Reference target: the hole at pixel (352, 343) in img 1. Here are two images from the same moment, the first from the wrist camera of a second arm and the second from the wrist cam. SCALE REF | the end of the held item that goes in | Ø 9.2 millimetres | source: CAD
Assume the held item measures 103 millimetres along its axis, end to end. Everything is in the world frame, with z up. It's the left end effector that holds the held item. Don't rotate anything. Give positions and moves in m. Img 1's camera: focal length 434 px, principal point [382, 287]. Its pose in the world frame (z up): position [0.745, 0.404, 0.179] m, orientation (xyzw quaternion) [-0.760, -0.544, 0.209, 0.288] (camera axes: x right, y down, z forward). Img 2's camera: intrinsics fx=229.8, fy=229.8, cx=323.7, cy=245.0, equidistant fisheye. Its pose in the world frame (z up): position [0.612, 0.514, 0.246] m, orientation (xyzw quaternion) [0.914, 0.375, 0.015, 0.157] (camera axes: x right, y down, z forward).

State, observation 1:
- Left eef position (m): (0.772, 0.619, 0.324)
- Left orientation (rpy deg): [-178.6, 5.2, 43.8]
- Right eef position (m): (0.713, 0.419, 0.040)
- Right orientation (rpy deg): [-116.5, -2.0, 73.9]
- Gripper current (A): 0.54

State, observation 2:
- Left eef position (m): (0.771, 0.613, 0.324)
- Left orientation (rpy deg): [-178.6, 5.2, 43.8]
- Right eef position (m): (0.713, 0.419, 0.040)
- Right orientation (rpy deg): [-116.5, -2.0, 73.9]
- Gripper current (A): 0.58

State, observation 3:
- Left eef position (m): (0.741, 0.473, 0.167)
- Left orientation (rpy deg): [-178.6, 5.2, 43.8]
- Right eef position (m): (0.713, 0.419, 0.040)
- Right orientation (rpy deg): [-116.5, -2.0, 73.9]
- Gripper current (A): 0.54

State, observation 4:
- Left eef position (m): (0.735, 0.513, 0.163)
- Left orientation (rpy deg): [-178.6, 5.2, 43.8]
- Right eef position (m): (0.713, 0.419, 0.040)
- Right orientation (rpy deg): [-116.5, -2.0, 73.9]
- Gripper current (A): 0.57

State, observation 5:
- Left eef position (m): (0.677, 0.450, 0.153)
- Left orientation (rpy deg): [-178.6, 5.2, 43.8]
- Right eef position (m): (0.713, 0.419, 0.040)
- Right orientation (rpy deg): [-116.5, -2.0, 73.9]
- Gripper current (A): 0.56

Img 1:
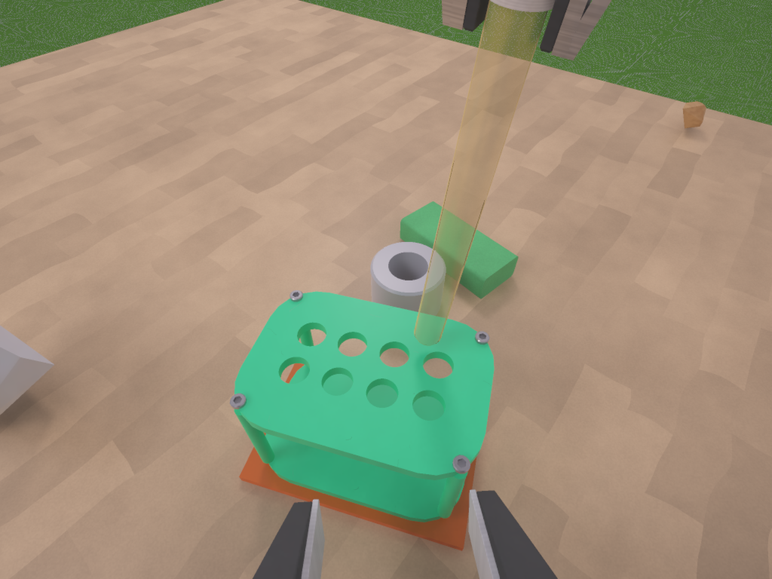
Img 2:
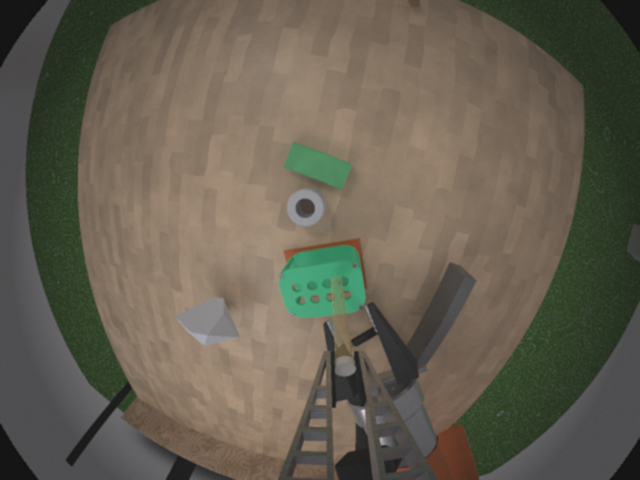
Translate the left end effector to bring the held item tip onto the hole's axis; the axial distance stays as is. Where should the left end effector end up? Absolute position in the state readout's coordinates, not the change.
(0.668, 0.426, 0.153)

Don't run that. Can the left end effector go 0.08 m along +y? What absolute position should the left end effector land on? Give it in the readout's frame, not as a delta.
(0.677, 0.530, 0.153)
